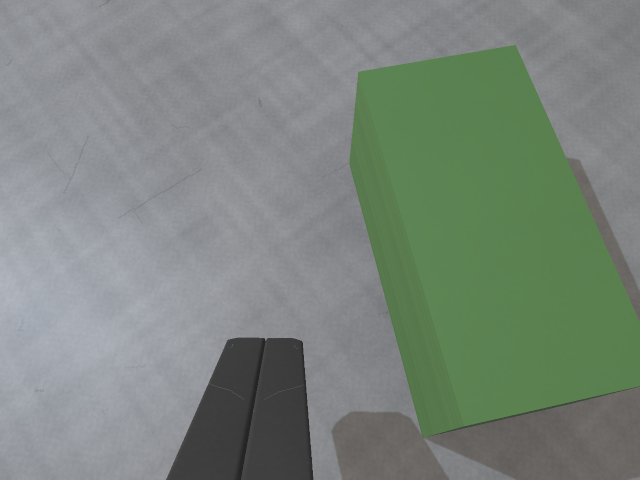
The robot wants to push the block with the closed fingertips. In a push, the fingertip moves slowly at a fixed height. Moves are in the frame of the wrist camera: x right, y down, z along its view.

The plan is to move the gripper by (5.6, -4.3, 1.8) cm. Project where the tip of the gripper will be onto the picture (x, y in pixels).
(530, 135)

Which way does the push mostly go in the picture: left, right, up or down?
right

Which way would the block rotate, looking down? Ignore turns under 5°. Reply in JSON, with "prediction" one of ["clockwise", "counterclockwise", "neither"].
{"prediction": "clockwise"}
